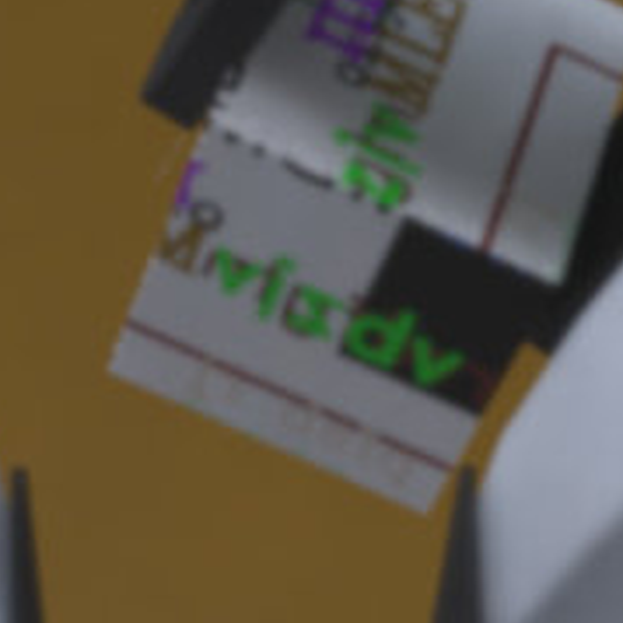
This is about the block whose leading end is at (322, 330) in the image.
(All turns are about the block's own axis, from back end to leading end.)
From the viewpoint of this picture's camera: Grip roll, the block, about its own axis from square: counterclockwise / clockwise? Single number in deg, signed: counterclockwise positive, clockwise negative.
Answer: 10
